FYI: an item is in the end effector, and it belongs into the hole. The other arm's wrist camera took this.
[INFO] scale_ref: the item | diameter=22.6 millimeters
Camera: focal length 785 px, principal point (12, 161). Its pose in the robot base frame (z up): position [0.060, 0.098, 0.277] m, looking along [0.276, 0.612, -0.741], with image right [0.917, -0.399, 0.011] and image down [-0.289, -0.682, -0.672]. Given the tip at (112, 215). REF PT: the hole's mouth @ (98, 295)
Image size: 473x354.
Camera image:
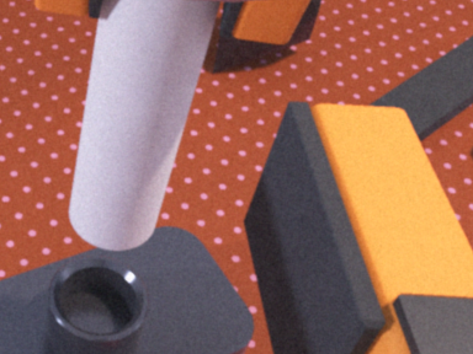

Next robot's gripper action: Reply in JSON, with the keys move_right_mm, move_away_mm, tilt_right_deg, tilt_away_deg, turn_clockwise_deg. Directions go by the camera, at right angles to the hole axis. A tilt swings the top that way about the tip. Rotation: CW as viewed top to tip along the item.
{"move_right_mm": 0.0, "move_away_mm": 0.3, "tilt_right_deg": -2, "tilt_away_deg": 0, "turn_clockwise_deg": 0}

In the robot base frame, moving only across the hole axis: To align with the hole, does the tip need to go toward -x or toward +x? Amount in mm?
0.2 mm +x

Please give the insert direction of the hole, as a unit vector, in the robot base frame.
[0.00, 0.00, -1.00]

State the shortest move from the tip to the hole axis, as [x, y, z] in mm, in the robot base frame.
[0.2, 0.2, 0.0]

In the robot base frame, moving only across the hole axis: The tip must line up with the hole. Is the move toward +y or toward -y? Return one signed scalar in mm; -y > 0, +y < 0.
-0.2
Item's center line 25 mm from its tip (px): (126, 150)
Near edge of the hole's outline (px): (92, 329)
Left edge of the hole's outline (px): (60, 288)
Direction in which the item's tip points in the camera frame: [-0.04, 0.67, 0.75]
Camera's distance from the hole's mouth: 23.9 cm
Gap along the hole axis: 39.3 mm
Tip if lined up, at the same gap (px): (112, 214)
